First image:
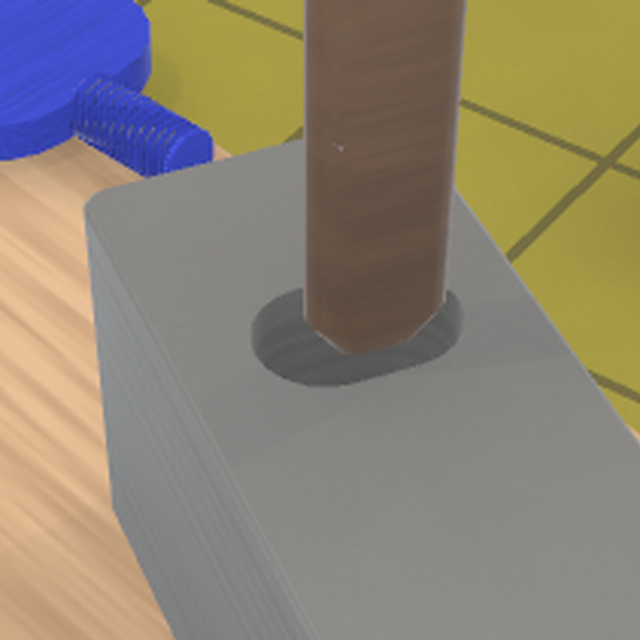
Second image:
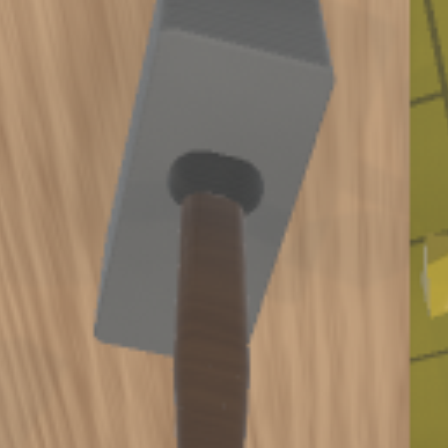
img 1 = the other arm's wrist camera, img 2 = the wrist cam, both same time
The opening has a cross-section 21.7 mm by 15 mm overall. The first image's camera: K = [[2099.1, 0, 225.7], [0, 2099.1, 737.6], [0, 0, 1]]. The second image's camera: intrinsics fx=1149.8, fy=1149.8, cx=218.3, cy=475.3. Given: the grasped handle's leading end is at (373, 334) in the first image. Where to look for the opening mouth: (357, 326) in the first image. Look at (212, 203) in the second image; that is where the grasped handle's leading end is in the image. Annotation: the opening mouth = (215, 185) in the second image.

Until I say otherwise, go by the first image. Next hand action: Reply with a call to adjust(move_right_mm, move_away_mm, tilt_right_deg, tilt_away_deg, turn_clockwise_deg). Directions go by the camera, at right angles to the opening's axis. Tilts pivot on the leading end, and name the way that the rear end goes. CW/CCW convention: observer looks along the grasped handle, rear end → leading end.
adjust(-1.6, 3.1, 0, 0, 0)
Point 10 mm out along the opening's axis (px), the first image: (359, 245)
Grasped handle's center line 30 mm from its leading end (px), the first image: (383, 68)
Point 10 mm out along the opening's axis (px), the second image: (215, 207)
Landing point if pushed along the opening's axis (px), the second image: (212, 199)
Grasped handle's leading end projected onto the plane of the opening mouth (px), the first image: (373, 347)
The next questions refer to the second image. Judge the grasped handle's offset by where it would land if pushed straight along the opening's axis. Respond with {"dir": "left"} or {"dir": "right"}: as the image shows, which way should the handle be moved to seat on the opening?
{"dir": "right"}
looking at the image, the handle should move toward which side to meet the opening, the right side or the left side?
the right side
